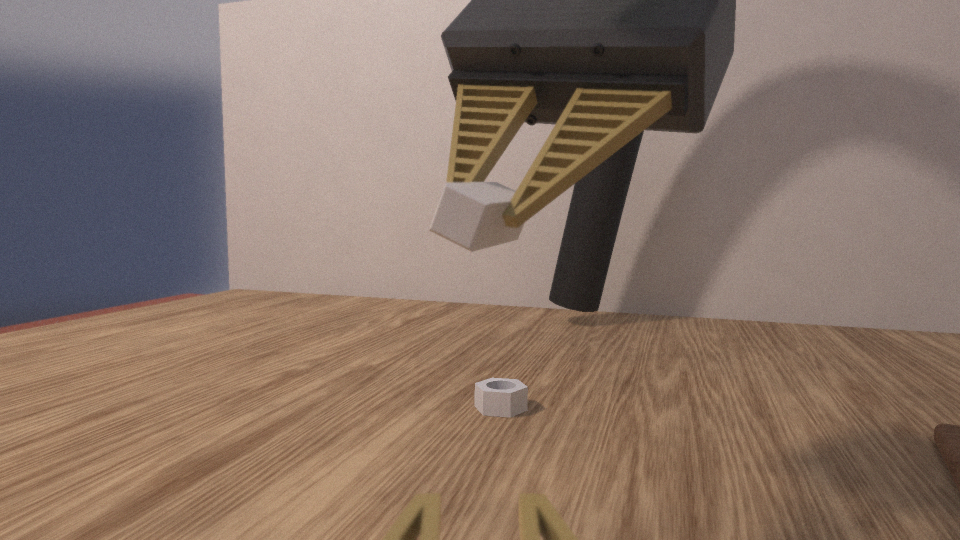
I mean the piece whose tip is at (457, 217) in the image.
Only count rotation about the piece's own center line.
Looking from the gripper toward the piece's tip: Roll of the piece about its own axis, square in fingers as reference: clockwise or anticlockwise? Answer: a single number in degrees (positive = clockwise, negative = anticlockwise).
-17
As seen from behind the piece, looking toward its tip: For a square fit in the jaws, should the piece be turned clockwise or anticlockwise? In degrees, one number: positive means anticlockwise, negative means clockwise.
-17
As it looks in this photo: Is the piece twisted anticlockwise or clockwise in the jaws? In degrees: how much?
17° clockwise
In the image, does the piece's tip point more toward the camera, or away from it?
Toward
